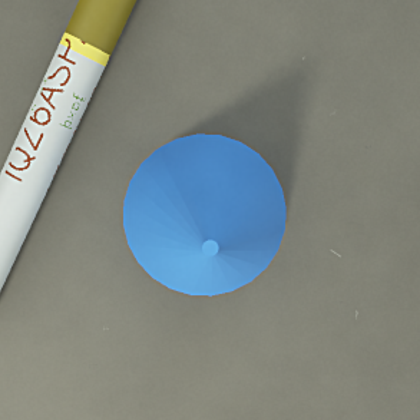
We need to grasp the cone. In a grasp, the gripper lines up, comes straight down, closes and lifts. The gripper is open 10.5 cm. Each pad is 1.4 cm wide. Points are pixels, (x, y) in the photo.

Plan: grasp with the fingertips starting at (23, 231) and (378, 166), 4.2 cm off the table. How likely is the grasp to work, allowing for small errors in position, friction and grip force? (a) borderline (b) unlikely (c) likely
a
